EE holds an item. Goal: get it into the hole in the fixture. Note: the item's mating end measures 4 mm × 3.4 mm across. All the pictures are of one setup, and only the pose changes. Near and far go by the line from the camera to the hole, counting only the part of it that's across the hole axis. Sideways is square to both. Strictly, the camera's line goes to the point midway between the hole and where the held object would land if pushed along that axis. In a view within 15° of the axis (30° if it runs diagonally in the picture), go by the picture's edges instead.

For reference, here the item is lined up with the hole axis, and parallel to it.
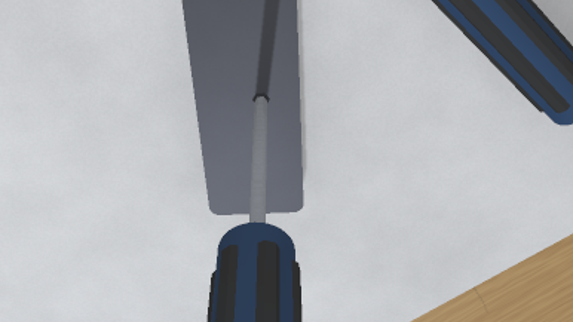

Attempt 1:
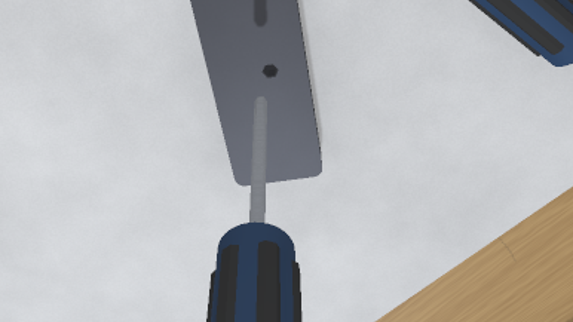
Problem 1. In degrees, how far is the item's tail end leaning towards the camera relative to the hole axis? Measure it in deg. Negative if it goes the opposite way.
0.0
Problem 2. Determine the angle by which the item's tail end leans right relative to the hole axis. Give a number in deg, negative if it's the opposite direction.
0.0
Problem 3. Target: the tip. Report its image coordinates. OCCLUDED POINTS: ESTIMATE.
(260, 101)
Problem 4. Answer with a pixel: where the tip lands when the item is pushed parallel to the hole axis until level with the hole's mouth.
(261, 70)

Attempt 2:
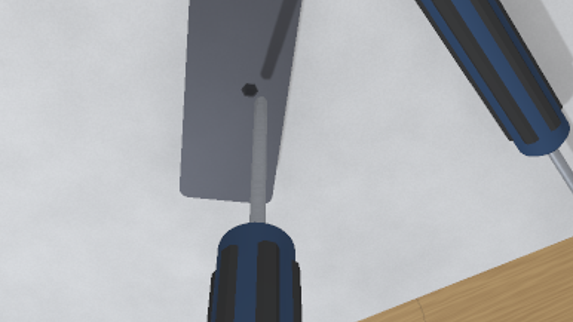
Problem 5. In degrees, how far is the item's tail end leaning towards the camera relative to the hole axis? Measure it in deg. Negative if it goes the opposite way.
0.5
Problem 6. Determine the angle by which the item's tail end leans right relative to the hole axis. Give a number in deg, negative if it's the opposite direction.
0.1
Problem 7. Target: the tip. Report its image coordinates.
(261, 101)
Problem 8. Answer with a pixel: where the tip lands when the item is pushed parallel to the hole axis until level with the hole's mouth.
(261, 90)

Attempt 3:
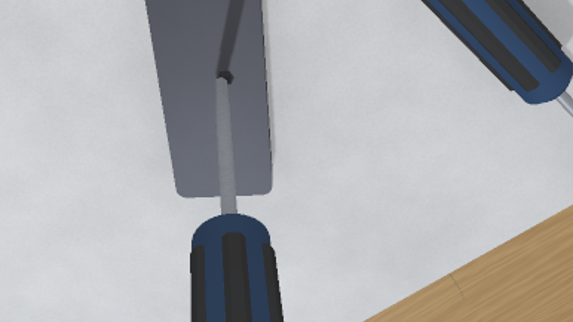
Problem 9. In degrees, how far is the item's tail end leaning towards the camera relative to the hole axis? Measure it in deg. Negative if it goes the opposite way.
-2.4
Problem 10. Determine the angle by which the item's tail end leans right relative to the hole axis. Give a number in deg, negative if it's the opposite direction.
5.7
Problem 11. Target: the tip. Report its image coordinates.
(220, 82)
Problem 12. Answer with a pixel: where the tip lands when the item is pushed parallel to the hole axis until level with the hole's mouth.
(221, 78)

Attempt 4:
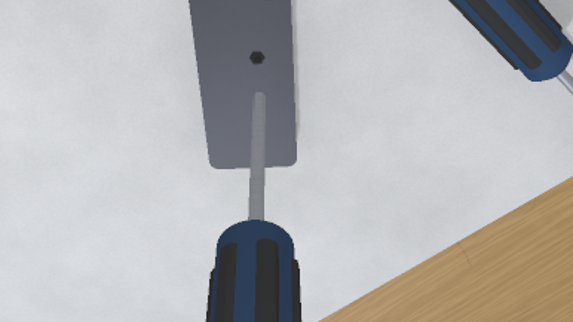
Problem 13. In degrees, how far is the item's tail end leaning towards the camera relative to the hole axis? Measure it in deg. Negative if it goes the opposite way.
-0.4
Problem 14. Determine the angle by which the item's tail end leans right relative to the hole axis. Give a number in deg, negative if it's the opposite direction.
0.1
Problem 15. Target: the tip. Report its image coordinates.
(259, 96)
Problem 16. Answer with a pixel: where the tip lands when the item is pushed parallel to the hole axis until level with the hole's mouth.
(260, 57)

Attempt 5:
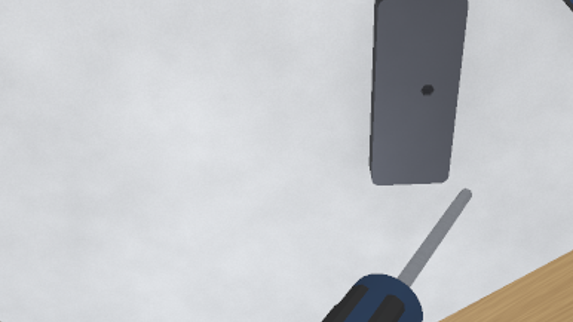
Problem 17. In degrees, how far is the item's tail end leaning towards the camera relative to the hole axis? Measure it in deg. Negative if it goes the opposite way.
22.2
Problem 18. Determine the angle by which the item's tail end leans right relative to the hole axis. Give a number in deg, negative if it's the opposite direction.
-22.3
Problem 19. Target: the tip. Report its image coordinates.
(466, 193)
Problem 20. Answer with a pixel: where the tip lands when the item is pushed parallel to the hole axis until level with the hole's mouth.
(428, 82)
